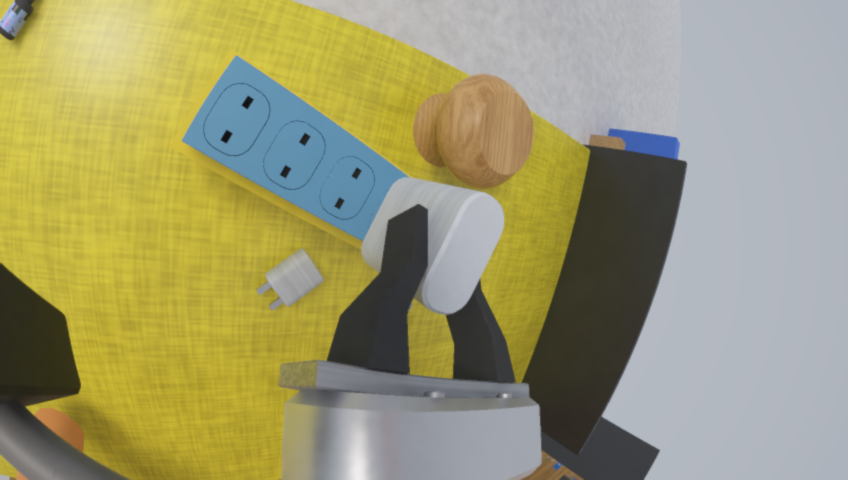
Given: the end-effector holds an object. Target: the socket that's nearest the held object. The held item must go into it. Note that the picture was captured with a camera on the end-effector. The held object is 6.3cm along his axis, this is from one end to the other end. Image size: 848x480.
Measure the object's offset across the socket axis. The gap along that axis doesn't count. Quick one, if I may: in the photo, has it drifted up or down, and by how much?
Down, 8.2 mm

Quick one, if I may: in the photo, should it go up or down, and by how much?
Up, 8.2 mm

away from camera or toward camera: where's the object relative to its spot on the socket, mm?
toward camera, 8.0 mm

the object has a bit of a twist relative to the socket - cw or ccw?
ccw

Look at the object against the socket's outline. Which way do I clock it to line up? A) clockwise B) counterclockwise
A

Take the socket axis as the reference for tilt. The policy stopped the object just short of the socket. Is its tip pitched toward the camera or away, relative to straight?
Its tip is pitched away from the camera.

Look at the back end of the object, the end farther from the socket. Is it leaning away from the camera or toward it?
Toward it

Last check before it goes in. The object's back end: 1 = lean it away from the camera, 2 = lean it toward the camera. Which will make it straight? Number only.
1
